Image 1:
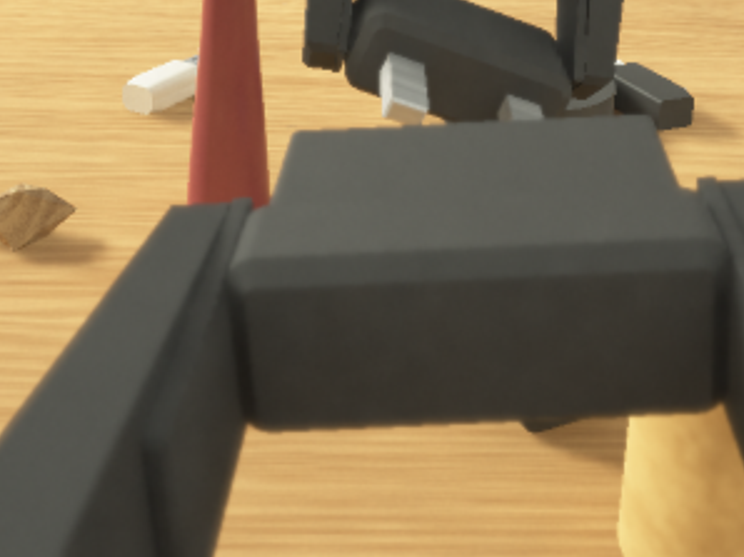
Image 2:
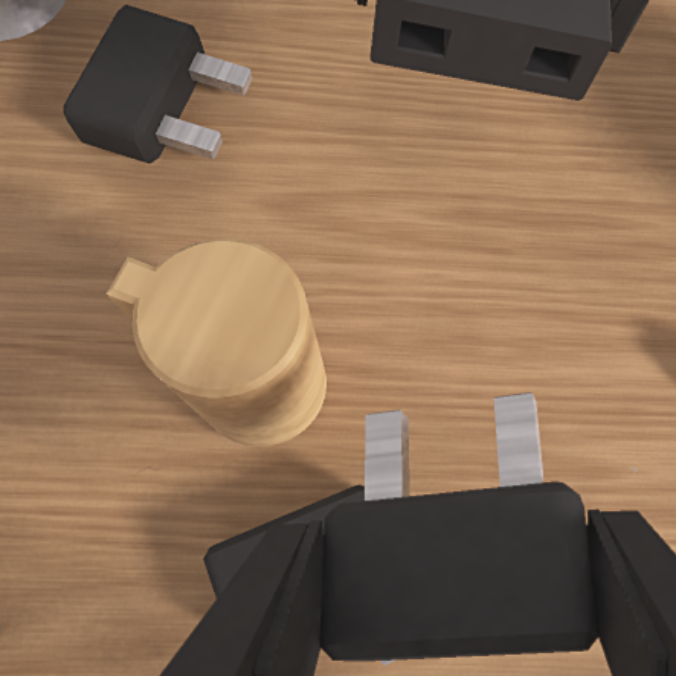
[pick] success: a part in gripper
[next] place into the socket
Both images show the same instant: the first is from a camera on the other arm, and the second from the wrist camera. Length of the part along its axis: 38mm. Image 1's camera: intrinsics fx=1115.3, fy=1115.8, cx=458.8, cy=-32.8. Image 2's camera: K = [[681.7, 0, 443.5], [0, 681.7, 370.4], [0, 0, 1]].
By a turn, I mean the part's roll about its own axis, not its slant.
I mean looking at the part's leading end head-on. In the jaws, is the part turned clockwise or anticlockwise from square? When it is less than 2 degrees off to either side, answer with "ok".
clockwise
